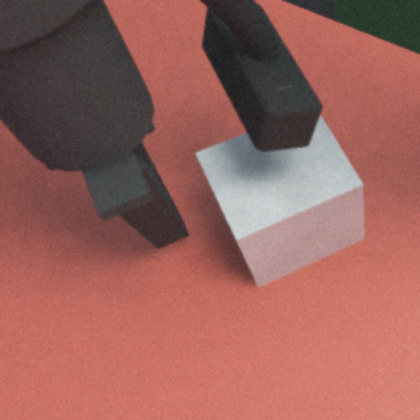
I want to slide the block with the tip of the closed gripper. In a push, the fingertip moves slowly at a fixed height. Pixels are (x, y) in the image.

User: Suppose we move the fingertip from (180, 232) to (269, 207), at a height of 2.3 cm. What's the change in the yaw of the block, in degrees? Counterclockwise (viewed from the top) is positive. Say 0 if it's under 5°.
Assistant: 0

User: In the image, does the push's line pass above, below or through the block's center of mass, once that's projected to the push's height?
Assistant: Through it

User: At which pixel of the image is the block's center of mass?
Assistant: (285, 198)

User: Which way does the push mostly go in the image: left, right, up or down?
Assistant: right
